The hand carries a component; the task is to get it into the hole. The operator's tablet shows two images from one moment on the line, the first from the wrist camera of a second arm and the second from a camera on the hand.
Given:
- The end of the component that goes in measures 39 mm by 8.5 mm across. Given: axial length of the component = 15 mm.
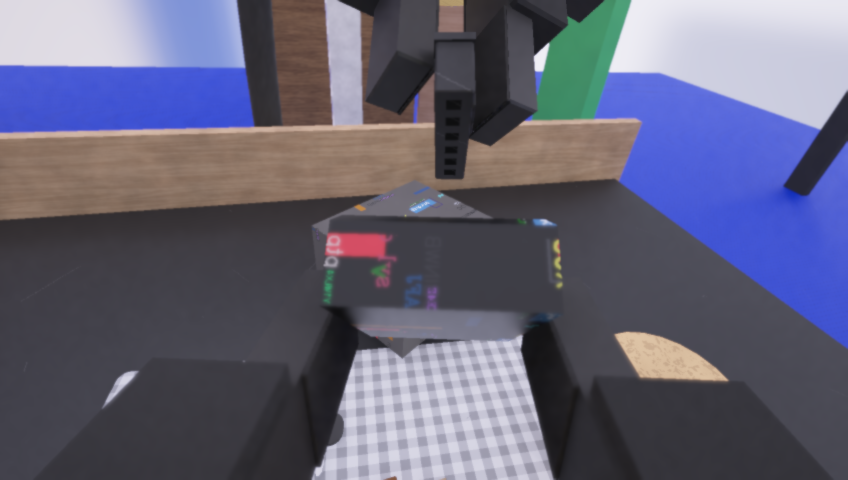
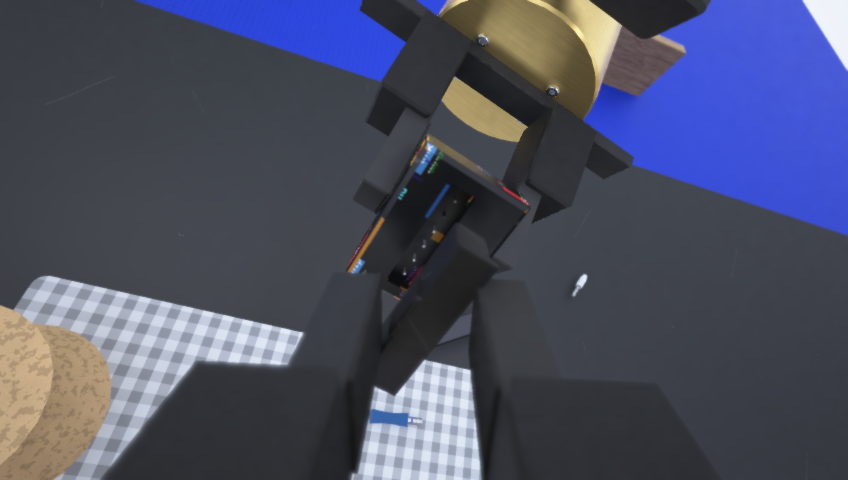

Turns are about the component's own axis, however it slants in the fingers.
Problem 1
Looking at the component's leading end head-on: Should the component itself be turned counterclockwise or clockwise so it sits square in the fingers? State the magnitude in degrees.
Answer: 30 degrees clockwise
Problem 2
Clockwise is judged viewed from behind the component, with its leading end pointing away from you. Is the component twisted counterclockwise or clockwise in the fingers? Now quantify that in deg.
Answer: 30 degrees clockwise
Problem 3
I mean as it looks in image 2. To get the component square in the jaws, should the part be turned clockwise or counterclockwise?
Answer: counterclockwise
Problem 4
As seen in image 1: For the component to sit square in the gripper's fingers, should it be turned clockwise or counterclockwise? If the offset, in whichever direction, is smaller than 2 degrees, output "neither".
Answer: clockwise
